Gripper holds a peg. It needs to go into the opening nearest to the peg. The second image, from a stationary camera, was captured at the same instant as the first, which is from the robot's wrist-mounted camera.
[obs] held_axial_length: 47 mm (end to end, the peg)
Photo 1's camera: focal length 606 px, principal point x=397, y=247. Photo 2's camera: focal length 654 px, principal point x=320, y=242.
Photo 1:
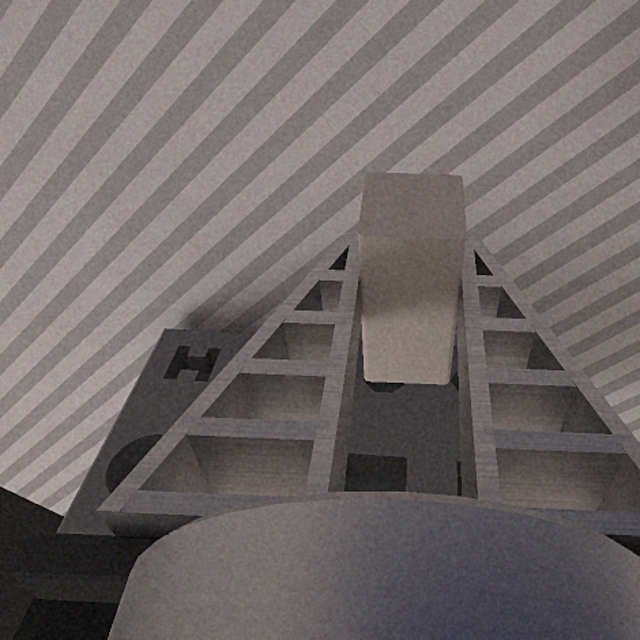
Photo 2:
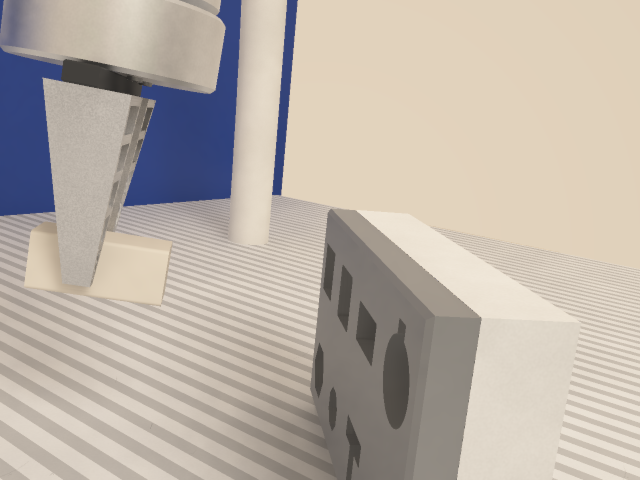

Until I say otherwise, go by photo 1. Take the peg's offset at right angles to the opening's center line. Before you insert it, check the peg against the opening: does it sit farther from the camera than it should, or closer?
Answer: Closer
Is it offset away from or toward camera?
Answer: Toward
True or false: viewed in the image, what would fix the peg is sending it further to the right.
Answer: False
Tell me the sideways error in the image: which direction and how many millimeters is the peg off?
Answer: Right, 8.7 mm
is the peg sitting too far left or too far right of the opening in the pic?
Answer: too far right
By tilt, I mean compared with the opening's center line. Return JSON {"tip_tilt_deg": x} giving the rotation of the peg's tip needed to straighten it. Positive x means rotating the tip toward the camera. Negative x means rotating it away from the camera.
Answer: {"tip_tilt_deg": 6}
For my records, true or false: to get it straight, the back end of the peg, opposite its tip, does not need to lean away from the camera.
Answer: False
